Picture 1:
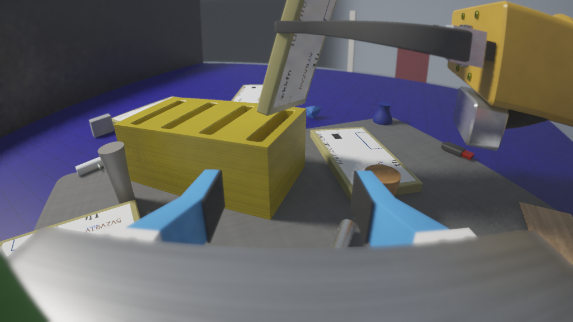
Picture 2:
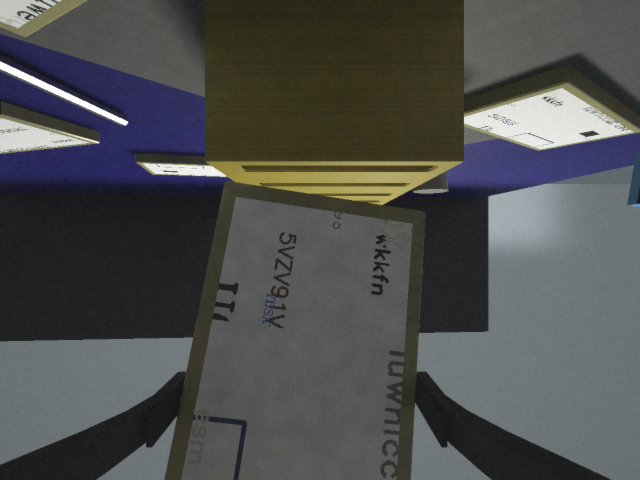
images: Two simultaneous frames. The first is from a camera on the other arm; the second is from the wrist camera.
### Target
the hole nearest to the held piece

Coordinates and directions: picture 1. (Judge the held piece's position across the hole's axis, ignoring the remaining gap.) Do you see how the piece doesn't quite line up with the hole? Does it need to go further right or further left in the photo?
It needs to go further left.

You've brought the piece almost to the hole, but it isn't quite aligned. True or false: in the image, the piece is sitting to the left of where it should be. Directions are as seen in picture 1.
False

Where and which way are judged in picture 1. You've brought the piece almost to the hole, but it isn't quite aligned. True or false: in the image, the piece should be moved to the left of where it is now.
True

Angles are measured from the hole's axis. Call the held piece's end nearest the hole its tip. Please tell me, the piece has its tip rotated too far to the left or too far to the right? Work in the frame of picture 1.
Too far to the left.

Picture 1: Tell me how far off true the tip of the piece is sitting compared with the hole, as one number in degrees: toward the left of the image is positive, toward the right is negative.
16°

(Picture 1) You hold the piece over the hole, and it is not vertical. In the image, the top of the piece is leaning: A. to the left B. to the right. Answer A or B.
B

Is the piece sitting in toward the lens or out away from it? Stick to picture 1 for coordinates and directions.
out

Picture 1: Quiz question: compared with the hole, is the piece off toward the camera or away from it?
Away from it

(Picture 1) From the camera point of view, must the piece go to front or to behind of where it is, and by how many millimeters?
To front, 1.5 mm
